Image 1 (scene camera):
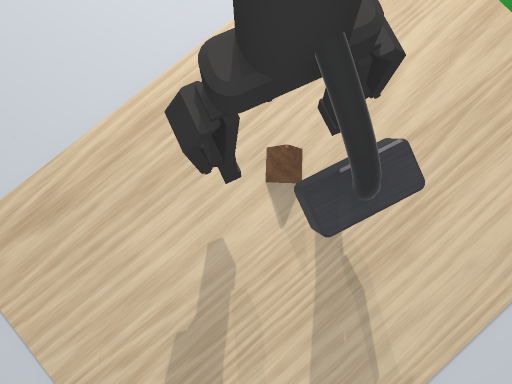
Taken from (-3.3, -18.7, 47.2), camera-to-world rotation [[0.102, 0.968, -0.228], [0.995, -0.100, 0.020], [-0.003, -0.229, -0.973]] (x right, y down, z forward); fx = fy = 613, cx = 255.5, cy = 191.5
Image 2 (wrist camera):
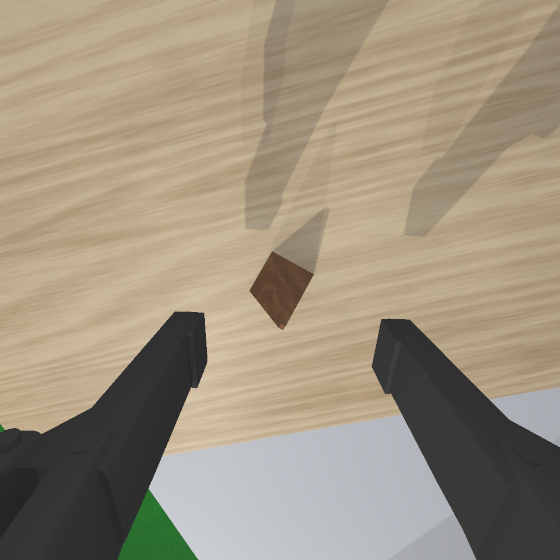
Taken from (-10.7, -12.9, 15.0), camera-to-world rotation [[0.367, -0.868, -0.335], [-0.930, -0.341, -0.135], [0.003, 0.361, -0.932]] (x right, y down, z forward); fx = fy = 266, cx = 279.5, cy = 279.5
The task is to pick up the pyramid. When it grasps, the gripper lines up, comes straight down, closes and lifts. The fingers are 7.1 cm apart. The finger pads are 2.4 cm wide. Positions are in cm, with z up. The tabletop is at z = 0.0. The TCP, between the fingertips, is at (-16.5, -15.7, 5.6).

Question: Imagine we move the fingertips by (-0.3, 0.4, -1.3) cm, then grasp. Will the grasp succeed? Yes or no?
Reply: Yes

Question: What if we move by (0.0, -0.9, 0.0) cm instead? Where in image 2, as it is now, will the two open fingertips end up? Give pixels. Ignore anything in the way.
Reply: (227, 344) and (394, 350)
